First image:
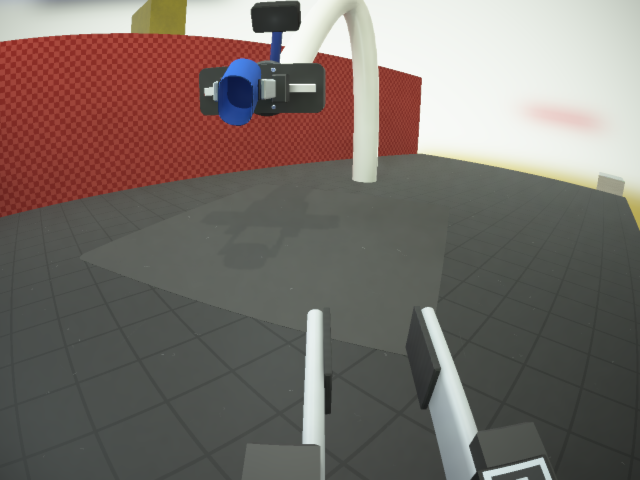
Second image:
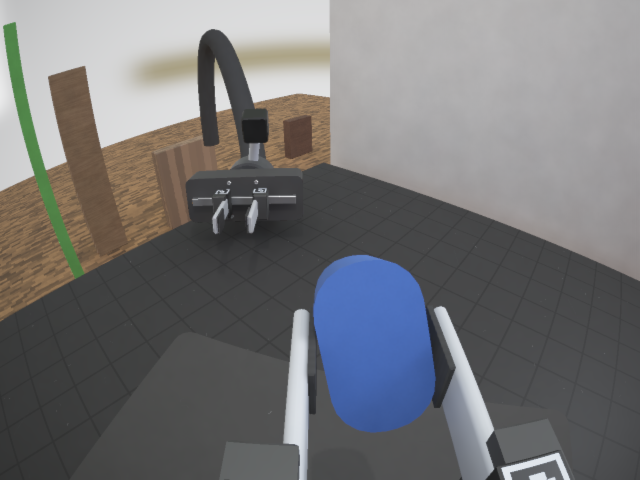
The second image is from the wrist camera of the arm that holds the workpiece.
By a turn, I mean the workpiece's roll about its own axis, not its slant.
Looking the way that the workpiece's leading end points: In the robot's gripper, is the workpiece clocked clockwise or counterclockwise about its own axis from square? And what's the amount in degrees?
12° counterclockwise

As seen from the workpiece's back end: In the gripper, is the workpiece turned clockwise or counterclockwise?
Counterclockwise

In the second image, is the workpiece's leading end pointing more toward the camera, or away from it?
Away
